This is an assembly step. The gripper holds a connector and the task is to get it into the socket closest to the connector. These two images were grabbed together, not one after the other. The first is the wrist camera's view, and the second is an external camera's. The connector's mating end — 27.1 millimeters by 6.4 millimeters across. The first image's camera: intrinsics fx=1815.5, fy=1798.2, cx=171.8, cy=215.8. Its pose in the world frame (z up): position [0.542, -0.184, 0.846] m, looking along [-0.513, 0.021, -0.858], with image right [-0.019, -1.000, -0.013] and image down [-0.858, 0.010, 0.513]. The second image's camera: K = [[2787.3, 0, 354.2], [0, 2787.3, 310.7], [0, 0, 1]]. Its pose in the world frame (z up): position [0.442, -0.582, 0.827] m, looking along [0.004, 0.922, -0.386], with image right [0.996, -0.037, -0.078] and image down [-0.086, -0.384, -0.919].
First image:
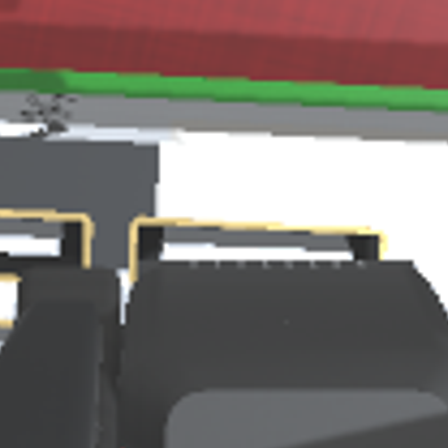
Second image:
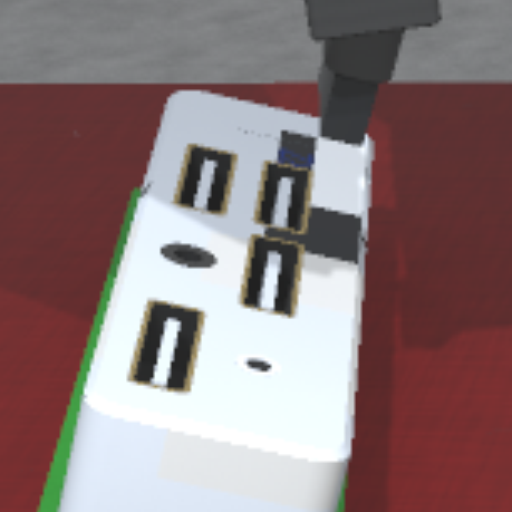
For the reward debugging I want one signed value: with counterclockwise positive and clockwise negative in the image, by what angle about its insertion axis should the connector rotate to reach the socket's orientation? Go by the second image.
-3°
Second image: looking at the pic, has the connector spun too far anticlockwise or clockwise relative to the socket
anticlockwise
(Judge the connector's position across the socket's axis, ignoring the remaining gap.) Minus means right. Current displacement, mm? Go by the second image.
-4.1 mm
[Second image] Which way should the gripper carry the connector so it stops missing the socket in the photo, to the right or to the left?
It should carry it to the left.
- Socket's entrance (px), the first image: (257, 258)
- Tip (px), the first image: (275, 290)
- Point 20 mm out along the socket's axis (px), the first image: (266, 307)
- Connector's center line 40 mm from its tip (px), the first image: (305, 420)
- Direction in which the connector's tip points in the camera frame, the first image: [0.00, -0.21, 0.98]
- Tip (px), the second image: (339, 111)
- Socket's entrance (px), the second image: (272, 274)
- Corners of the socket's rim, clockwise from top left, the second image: (255, 236), (299, 246), (290, 315), (243, 304)
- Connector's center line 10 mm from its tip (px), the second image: (356, 48)
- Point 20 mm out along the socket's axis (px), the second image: (300, 153)
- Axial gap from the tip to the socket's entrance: 27.9 mm
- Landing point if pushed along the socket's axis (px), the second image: (299, 280)
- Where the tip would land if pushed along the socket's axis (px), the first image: (261, 223)
